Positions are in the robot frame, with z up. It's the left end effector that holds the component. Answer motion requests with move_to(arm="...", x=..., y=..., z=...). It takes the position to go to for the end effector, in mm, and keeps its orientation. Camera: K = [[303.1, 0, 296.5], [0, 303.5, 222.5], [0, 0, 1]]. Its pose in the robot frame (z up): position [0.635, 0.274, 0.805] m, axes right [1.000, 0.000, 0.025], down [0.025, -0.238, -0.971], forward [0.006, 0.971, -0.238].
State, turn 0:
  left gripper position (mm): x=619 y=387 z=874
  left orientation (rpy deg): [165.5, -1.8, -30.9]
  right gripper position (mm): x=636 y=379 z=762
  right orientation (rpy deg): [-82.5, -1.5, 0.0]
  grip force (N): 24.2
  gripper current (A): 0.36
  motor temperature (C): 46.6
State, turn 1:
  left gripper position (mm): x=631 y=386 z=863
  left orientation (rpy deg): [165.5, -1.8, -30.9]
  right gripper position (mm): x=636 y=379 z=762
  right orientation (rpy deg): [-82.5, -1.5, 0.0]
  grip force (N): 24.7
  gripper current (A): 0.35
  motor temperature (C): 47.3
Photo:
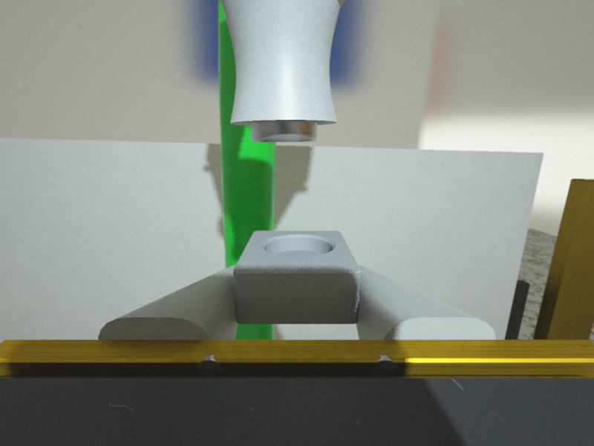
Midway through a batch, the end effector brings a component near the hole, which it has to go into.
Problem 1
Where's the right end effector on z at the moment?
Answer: 762
